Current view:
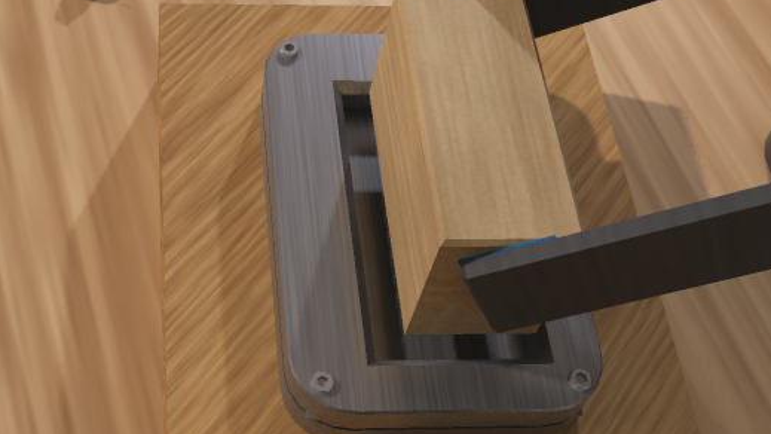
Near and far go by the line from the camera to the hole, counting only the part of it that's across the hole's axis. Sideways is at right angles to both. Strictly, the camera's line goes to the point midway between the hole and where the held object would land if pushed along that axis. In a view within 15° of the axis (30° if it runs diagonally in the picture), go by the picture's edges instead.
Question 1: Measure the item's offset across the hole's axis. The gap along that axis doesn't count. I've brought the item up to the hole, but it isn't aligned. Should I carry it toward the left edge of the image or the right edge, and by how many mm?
The left edge, 1.7 mm
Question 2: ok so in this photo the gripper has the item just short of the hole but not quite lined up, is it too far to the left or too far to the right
too far to the right
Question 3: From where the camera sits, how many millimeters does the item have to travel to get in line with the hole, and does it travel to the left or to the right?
1.7 mm, to the left
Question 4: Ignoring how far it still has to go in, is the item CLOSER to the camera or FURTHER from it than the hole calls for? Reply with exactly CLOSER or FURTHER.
FURTHER
